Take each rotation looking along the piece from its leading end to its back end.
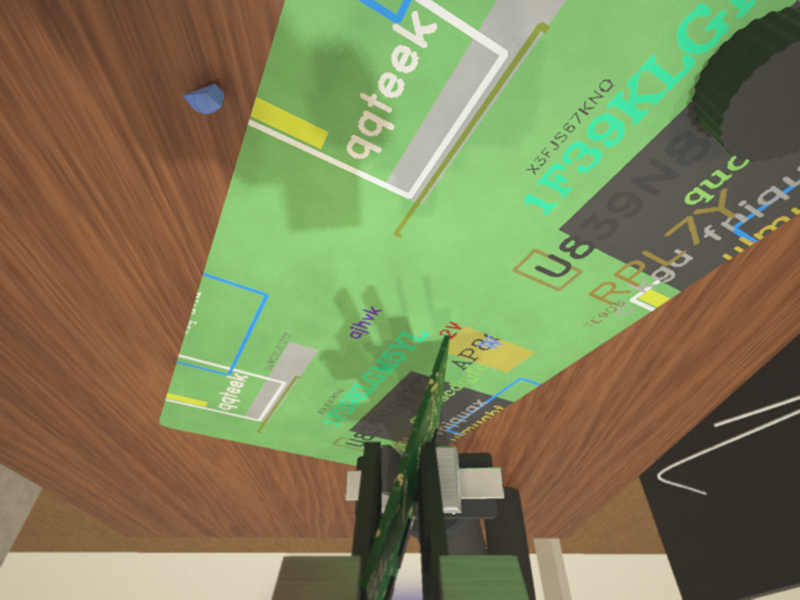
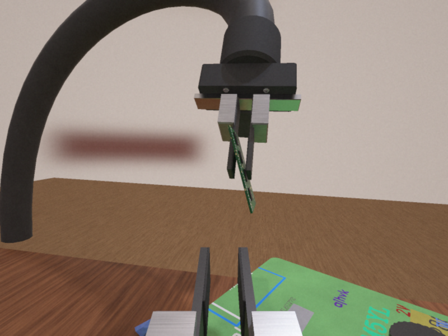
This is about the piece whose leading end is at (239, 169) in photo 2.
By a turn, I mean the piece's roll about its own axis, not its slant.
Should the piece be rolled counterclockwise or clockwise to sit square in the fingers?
clockwise

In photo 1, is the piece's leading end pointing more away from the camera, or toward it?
away

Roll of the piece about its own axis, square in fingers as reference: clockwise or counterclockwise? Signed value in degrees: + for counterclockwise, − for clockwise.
18
